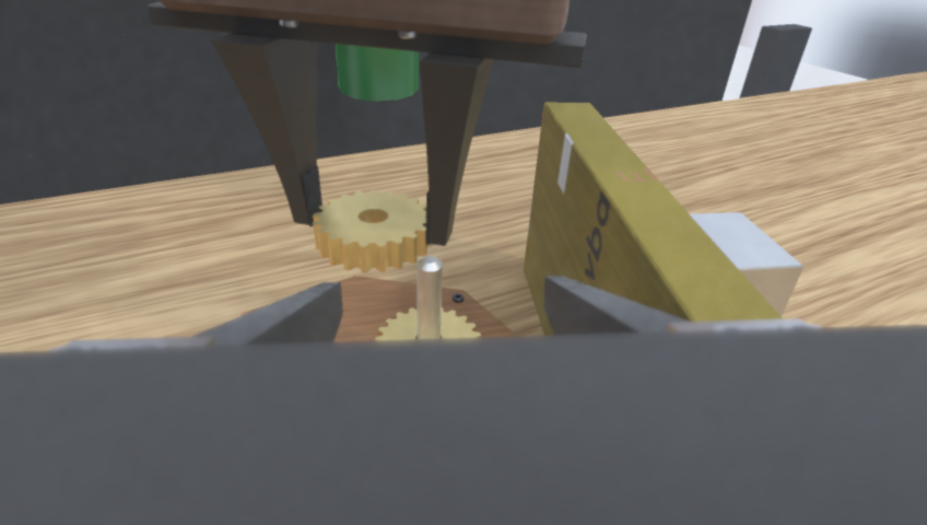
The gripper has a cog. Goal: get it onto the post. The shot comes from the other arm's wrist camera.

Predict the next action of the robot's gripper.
Shift the cog 19.5 mm right and 9.3 mm closer to the camera. Then guide it straight on.
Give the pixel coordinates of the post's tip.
(429, 259)
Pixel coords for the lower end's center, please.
(374, 240)
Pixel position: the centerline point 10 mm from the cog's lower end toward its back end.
(373, 216)
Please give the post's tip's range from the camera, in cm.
19.8 cm
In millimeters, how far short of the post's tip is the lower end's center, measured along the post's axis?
2.5 mm
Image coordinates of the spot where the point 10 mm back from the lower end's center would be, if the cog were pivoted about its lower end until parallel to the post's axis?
(373, 216)
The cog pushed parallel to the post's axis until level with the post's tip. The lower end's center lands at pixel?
(374, 246)
